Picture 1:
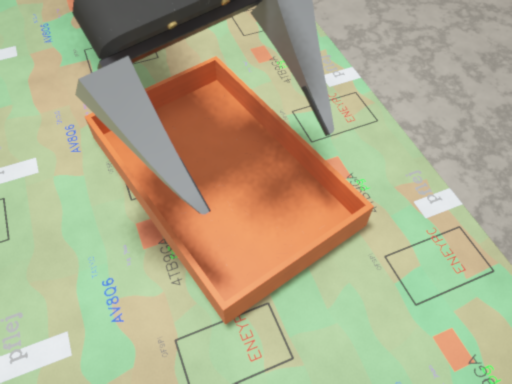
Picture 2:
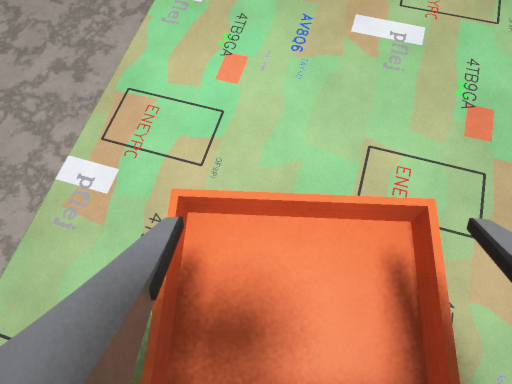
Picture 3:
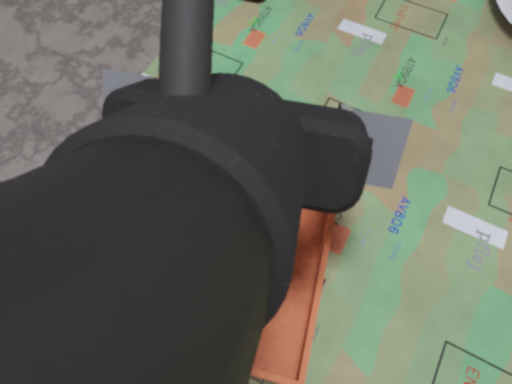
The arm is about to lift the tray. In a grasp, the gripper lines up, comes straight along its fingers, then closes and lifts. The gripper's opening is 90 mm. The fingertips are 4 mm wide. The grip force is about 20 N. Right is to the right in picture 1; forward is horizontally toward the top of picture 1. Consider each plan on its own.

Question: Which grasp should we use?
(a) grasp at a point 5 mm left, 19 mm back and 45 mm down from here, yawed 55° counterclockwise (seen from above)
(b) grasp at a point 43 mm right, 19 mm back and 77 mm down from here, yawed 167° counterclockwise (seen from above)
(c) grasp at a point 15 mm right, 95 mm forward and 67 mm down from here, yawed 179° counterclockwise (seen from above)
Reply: (c)

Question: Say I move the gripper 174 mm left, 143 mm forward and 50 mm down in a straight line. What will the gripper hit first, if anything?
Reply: Nothing
